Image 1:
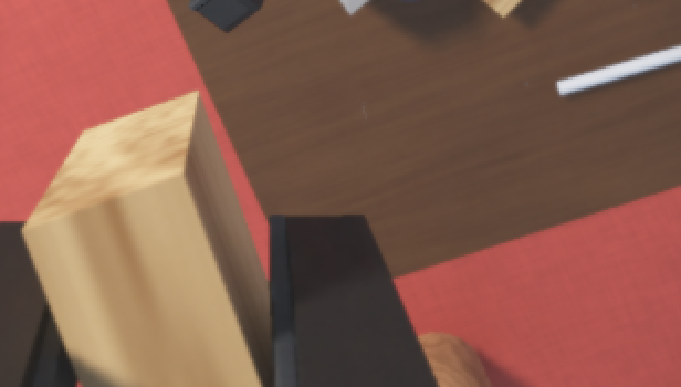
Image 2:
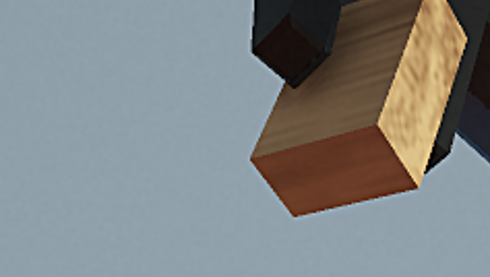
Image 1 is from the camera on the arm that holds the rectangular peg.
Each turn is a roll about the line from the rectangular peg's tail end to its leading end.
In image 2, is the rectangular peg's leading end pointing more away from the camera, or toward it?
toward
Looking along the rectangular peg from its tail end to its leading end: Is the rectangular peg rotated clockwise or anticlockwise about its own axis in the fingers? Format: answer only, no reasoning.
anticlockwise
